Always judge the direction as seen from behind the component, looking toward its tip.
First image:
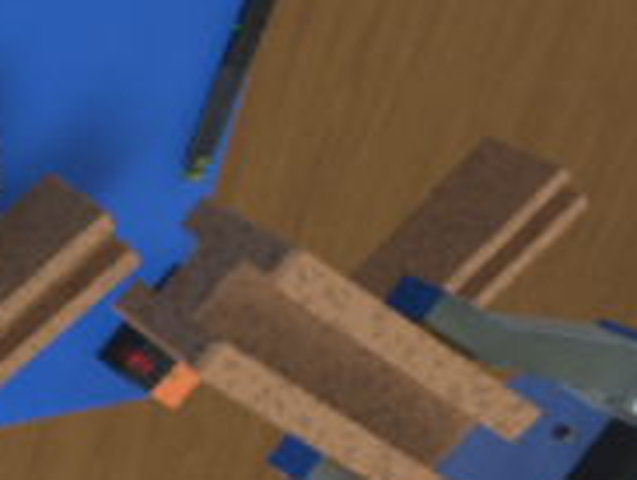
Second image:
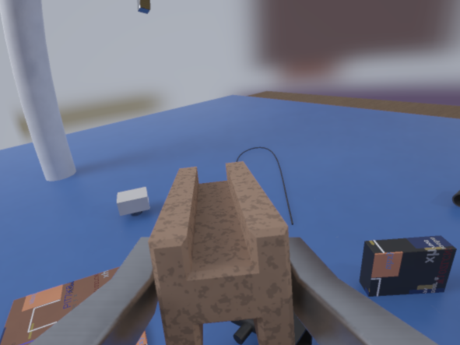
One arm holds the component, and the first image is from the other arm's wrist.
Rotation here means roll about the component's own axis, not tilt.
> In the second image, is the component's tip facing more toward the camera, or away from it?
away
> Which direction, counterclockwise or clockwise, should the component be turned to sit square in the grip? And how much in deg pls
7° clockwise
